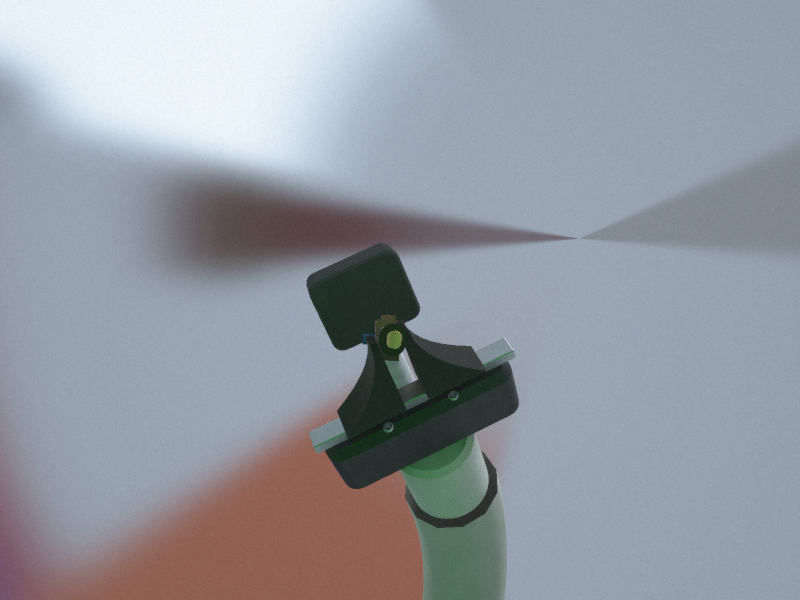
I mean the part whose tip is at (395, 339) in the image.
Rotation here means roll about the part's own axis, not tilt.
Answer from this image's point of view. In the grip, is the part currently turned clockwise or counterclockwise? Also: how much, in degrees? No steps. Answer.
29° clockwise
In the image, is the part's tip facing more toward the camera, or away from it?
toward
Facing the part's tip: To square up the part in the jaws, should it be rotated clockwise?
no
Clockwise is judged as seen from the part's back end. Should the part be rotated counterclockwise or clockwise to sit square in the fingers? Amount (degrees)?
29° clockwise
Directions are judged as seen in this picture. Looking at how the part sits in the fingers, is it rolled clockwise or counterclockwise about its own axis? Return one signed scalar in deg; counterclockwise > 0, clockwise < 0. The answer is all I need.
-29
